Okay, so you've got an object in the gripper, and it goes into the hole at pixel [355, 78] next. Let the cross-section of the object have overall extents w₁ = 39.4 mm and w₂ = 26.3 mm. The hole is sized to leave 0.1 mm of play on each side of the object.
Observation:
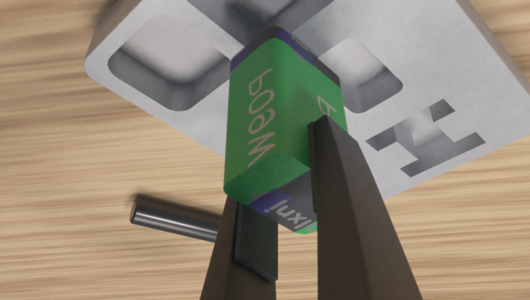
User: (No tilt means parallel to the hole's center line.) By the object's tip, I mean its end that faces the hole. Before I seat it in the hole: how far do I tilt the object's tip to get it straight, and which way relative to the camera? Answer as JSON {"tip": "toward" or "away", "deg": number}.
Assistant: {"tip": "toward", "deg": 2}
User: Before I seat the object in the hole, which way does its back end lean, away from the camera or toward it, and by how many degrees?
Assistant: Toward the camera, by 2 degrees.
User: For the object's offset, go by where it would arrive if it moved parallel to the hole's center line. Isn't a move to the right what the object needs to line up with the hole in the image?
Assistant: Yes
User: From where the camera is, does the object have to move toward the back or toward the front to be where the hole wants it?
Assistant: back
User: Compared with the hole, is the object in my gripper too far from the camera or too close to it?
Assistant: It's too close to the camera.
